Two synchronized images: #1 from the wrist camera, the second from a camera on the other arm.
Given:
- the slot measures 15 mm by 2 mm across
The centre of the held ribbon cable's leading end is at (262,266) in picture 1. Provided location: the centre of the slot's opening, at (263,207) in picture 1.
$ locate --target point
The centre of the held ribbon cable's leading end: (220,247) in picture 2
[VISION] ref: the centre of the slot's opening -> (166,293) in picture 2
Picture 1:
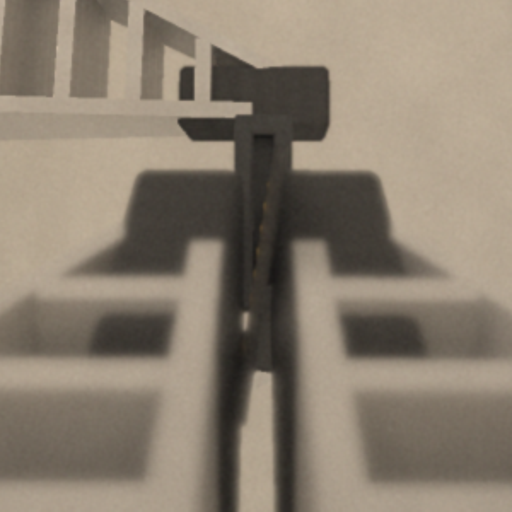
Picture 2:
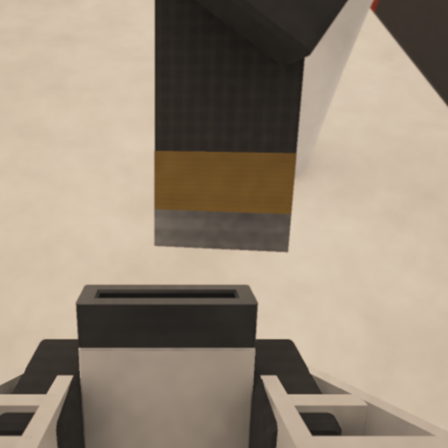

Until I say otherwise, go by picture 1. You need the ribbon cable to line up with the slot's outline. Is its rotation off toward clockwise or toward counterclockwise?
It's off toward clockwise.
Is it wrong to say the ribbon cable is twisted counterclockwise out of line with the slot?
Yes
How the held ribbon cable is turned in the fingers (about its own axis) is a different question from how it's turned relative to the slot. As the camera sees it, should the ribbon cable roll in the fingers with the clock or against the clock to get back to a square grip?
against the clock
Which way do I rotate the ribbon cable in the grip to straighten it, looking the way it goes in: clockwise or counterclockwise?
counterclockwise
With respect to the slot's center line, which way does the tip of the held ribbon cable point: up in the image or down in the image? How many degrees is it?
0°
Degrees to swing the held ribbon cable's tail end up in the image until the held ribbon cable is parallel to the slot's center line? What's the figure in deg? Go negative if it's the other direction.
0
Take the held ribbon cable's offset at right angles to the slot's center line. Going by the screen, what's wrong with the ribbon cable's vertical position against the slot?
It's low
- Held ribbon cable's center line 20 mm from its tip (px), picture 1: (261,271)
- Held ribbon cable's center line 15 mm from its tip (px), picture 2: (226,99)
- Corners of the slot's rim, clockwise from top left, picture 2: (99,290), (233,290), (236,297), (97,297)
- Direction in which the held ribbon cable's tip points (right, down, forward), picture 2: [-0.01, 0.96, 0.28]
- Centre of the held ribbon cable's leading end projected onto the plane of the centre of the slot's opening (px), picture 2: (218,294)
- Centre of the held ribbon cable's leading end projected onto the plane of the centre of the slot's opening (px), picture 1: (262,266)
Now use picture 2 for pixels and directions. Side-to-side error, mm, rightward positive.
5.7 mm
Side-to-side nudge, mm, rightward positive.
-5.7 mm
